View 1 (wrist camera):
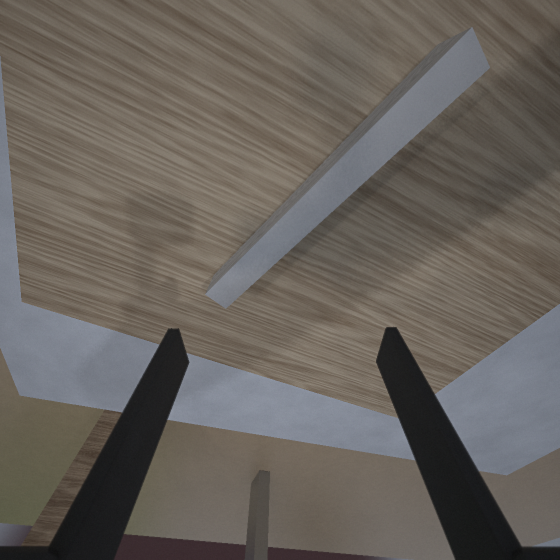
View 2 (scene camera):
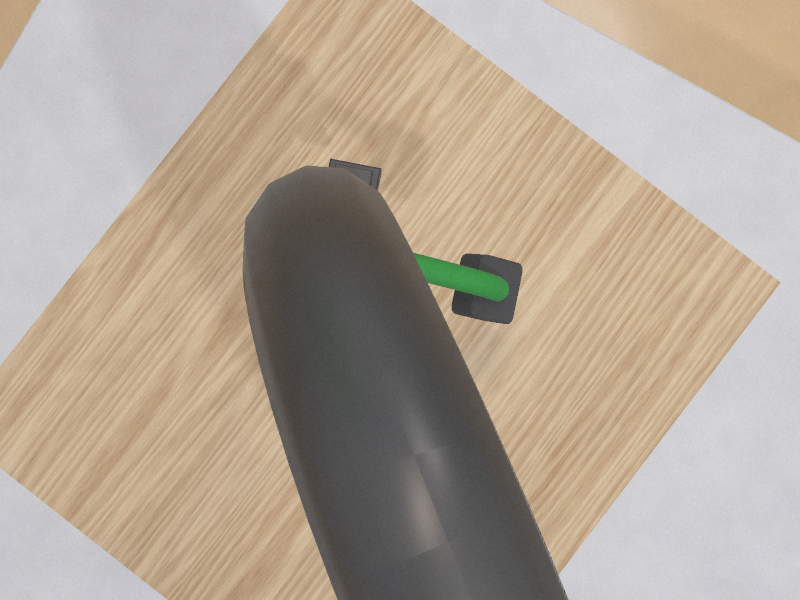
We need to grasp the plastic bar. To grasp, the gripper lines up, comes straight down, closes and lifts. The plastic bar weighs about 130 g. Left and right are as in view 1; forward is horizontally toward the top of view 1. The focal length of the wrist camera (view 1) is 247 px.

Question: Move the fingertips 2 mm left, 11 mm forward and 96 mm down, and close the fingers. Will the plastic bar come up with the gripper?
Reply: Yes.

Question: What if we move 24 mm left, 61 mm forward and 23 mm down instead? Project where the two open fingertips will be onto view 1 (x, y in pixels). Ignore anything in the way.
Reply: [112, 191] and [331, 189]

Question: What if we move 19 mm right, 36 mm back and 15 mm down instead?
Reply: [239, 368] and [389, 367]

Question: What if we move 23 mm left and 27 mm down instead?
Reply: [159, 306] and [319, 305]

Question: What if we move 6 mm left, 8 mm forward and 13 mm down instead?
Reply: [177, 311] and [360, 310]
